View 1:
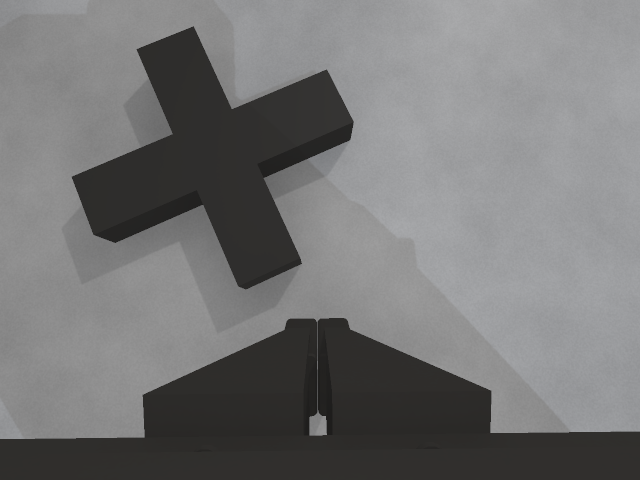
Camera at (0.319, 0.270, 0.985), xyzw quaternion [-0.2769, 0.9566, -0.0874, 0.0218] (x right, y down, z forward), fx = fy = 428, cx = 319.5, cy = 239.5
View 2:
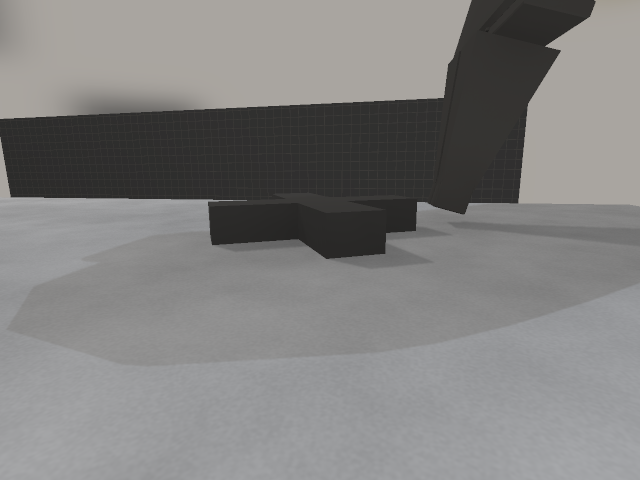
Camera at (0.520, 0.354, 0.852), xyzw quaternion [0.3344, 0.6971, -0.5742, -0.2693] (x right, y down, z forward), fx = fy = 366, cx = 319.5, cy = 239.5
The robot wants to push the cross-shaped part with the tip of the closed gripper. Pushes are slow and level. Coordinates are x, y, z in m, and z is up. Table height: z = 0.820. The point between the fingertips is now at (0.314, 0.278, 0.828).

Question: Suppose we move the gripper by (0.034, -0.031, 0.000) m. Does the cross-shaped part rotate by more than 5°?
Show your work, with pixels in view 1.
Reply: The push goes from (317, 342) to (284, 222).
In view 1, it goes mostly up.
The center of mass is at (219, 157).
The push's line passes right of the center of mass.
Pushing up, right of the center of mass, turns it counterclockwise.
Answer: Yes.
